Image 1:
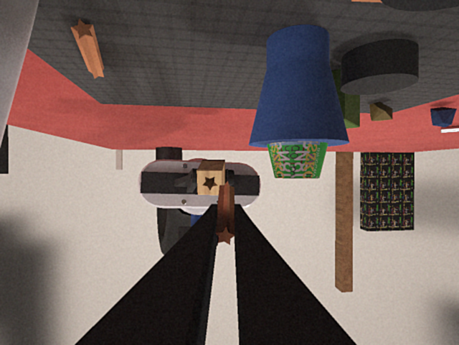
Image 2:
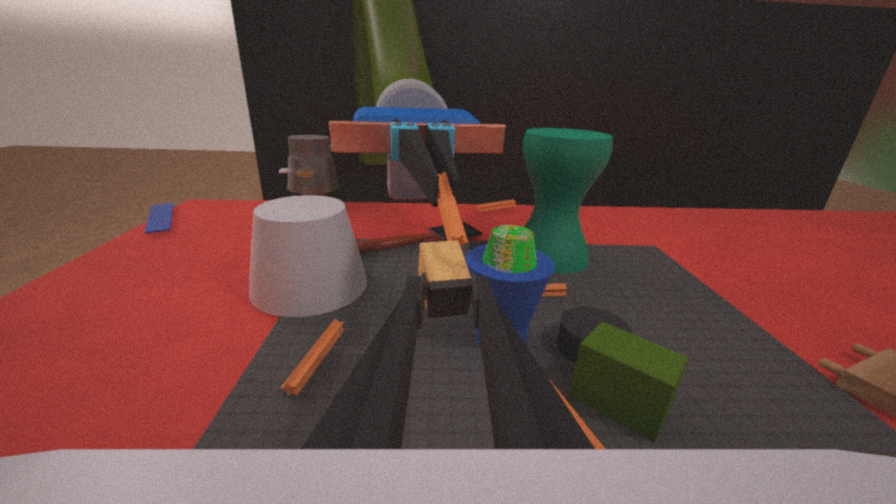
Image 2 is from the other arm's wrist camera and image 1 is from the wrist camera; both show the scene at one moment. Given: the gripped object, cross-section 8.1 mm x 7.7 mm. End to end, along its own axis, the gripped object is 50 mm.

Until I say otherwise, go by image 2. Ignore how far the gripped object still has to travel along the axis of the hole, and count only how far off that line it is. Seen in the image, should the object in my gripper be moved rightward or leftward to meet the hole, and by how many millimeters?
Leftward, 9.5 mm

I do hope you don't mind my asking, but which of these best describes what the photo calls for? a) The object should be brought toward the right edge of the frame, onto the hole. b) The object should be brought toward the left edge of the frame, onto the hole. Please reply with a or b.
b

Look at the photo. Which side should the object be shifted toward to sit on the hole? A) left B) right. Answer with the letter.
A

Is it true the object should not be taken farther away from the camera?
Yes

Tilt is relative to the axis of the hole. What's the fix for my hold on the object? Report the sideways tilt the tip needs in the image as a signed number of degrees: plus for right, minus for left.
2.5°
